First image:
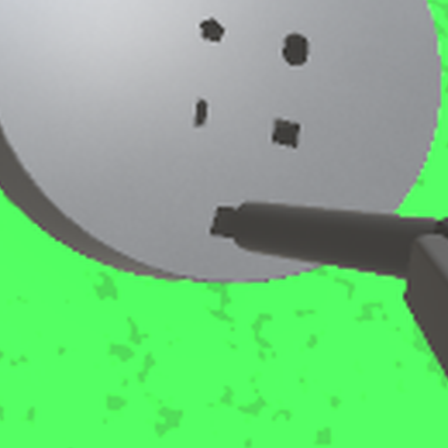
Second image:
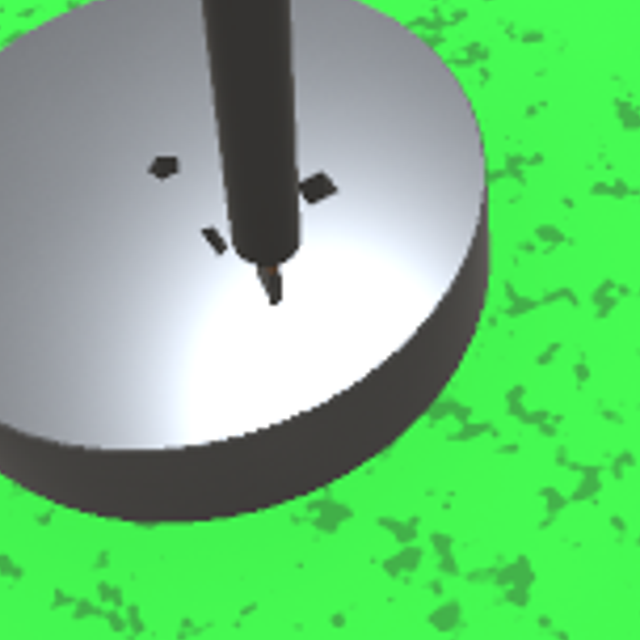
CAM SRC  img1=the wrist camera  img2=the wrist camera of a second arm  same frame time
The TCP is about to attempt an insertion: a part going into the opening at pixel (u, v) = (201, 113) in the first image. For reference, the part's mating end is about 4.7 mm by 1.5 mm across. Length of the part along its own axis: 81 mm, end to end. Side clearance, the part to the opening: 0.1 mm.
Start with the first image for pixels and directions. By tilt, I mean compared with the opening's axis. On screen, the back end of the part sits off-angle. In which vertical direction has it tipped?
Down
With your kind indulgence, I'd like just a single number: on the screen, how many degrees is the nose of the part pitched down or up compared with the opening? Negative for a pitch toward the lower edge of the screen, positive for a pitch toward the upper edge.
+5.2°
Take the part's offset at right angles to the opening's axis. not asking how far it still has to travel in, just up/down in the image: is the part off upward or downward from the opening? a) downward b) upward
a
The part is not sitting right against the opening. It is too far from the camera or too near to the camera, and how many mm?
Too near to the camera, by 6.7 mm.
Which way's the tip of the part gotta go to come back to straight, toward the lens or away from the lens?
Away
